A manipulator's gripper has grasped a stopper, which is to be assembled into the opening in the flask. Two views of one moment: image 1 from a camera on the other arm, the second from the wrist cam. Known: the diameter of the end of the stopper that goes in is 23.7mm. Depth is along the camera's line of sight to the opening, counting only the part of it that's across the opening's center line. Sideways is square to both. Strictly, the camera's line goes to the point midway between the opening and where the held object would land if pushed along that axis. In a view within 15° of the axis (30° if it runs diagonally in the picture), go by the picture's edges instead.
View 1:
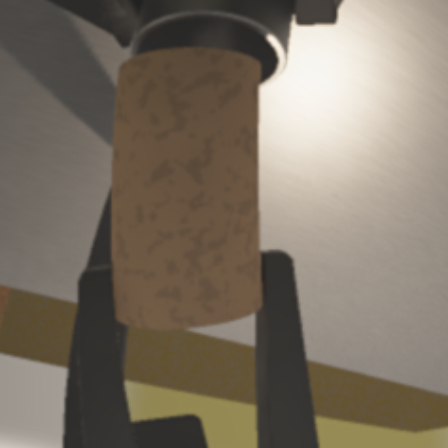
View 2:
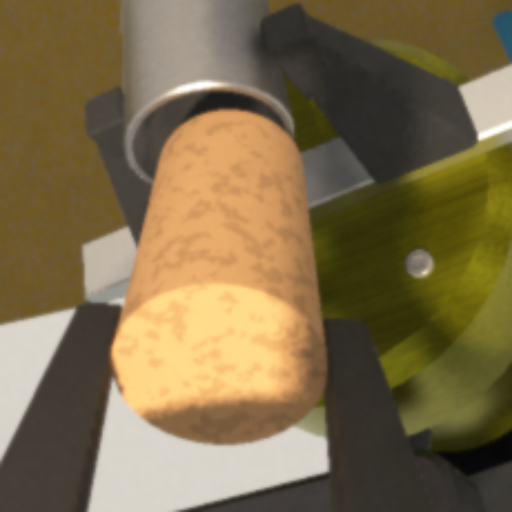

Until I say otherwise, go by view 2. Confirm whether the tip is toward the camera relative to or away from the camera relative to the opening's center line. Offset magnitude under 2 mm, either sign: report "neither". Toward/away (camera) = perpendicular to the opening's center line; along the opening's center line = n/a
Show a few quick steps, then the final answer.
View 2: tip at (230, 172), opening at (210, 144)
View 1: tip at (189, 67), opening at (207, 60)
Let g be the gap along the axis, d the offset away from view 2's camera, and s the offset to the right in view 2
s ≈ 2.7 mm
In view 2 it looks 4.6 mm out along the axis: 0.76 g + 0.65 d - 0.01 s = 4.6
In view 1 it looks 1.4 mm out along the axis: 0.83 g - 0.55 d - 0.02 s = 1.4
Solving: g = 3.6 mm, d = 2.9 mm
Answer: Away

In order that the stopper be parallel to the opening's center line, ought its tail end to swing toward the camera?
No

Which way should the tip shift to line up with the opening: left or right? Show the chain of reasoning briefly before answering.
Tip at (230, 172), opening at (210, 144)
Gap along the axis ≈ 3.7 mm
Pushed straight in, it lands at (228, 154)
Its miss has a component of 17.0 px right
Scale that way ≈ 6.38 px/mm
Offset = 17.0 / 6.38 = 2.7 mm
Answer: Left
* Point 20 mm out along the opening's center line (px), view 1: (191, 166)
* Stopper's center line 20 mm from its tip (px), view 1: (185, 188)
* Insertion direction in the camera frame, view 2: [-0.10, -0.66, 0.74]
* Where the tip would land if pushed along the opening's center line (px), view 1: (193, 49)
